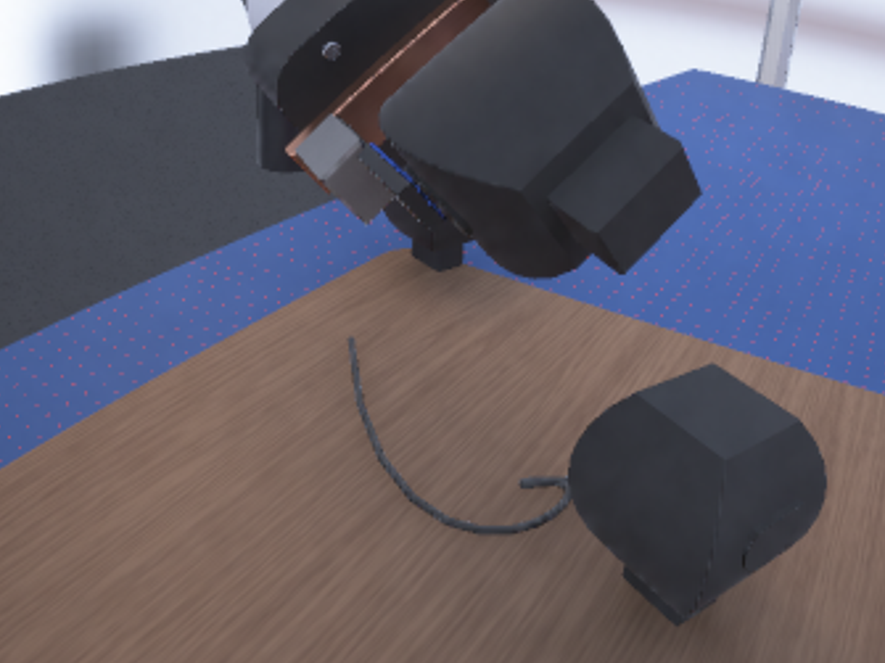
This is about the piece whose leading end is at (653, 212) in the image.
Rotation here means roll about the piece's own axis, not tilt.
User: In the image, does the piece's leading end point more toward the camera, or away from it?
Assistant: Toward
